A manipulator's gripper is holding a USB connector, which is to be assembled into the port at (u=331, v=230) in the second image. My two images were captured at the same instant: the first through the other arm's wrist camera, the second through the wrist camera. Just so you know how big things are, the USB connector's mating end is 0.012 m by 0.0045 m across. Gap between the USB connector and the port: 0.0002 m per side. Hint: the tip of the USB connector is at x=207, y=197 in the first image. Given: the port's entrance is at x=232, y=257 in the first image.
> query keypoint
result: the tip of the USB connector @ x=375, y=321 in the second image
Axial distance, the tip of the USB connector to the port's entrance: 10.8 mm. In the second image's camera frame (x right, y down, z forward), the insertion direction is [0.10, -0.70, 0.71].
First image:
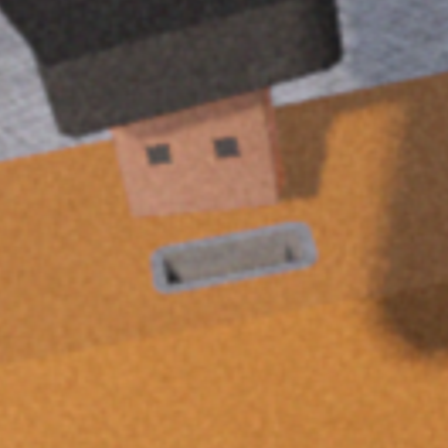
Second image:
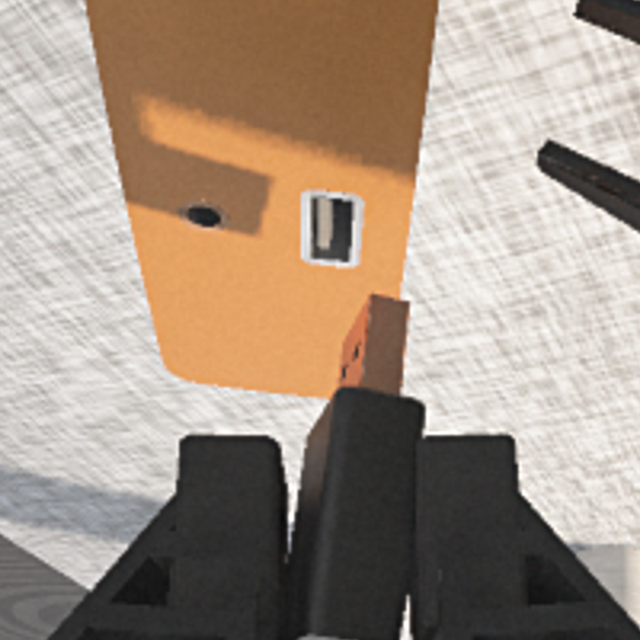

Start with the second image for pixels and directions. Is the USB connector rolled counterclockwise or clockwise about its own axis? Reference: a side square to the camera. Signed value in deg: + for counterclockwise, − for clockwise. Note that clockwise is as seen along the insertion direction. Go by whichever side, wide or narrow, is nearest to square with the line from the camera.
-12.4
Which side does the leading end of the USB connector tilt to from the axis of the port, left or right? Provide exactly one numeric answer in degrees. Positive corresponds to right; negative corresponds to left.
1.0
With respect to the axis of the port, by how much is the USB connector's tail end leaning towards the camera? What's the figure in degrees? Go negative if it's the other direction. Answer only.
-1.3
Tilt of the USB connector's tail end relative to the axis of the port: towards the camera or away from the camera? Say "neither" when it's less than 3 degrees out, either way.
neither
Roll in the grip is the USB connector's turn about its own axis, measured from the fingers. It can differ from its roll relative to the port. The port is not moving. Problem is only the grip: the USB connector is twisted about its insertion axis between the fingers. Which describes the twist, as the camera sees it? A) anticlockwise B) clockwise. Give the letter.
B
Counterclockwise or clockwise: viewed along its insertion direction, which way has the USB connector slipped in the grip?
It has slipped clockwise in the grip.
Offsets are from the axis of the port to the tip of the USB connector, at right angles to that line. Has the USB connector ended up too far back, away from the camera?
Yes
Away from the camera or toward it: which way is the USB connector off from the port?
away
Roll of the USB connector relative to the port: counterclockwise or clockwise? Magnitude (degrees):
Clockwise, 12.6 degrees
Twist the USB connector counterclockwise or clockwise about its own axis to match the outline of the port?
Counterclockwise
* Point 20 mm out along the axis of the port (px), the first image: x=200, y=53
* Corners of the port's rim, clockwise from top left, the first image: x=162, y=254, x=296, y=228, x=305, y=260, x=166, y=286
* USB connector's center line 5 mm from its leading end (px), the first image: x=197, y=143
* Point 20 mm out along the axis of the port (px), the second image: x=310, y=383
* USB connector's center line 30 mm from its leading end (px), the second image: x=343, y=584
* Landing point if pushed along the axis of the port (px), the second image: x=383, y=242
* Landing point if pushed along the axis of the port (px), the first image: x=225, y=302
